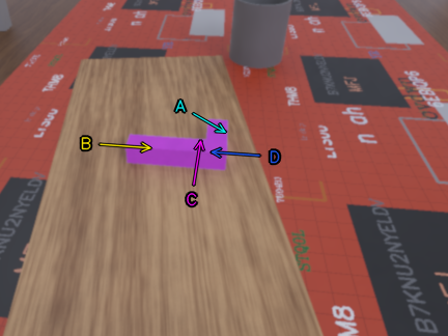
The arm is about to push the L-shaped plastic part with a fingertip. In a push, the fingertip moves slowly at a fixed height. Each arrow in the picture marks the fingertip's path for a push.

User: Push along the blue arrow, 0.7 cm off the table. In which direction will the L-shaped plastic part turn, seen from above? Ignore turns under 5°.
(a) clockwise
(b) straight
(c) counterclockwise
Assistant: b
